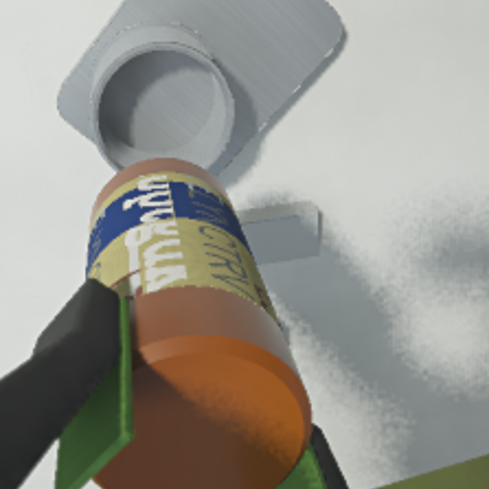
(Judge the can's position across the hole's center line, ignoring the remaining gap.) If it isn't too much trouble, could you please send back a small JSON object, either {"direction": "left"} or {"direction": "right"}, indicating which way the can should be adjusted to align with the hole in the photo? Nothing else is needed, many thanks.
{"direction": "right"}
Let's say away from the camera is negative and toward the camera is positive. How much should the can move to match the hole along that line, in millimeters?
+7 mm
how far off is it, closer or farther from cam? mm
farther, 7 mm
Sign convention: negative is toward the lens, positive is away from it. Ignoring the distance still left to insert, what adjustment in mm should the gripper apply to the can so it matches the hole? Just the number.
-7
